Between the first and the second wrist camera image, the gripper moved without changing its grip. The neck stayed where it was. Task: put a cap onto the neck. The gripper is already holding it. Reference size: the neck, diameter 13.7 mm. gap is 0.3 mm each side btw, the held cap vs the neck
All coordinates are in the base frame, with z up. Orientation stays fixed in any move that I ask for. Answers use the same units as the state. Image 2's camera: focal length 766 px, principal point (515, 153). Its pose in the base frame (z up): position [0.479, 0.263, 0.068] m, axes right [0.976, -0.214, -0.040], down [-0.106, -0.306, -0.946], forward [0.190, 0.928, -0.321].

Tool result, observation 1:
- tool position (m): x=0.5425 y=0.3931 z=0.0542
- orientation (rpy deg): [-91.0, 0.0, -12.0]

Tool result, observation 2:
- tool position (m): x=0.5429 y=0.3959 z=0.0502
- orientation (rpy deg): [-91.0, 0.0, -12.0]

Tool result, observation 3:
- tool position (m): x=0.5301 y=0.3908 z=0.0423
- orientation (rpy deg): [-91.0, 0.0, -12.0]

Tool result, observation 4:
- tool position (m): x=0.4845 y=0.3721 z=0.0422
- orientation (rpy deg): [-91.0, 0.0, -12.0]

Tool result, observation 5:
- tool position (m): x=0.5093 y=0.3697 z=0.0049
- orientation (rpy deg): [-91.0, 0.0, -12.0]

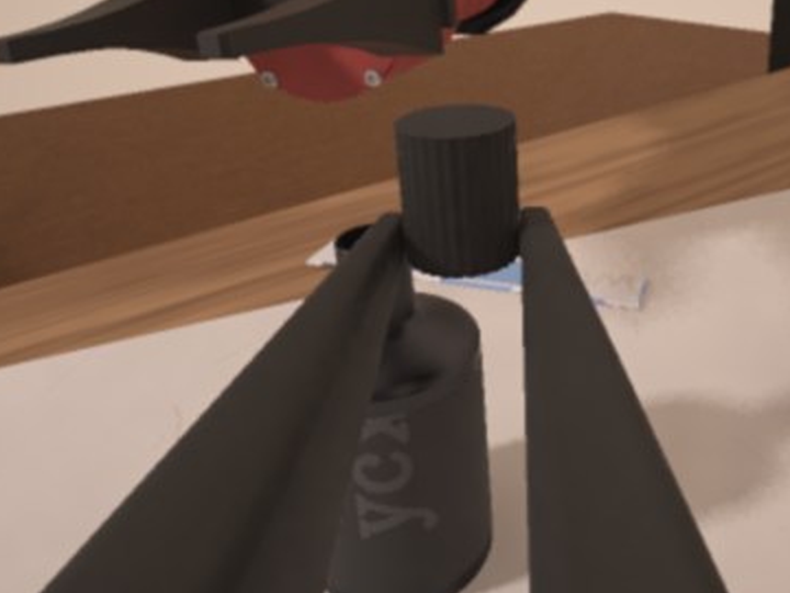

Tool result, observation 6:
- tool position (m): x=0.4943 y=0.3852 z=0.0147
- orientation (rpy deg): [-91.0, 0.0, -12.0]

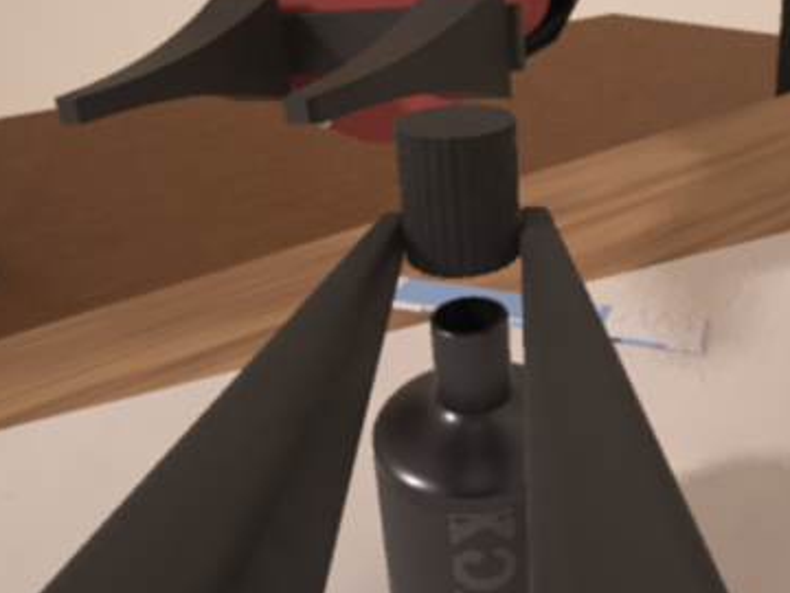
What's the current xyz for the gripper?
x=0.4943 y=0.3852 z=0.0147
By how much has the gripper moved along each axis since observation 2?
x=-0.0486 y=-0.0107 z=-0.0355
